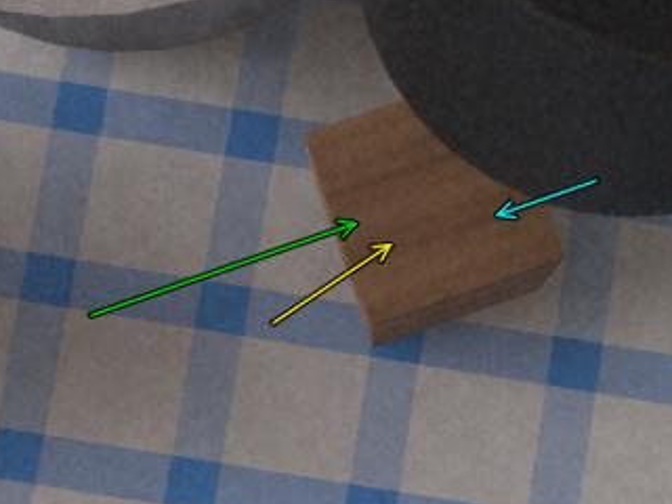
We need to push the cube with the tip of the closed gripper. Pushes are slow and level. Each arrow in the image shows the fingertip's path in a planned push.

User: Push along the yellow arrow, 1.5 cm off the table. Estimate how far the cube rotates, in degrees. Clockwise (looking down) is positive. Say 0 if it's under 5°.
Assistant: 0
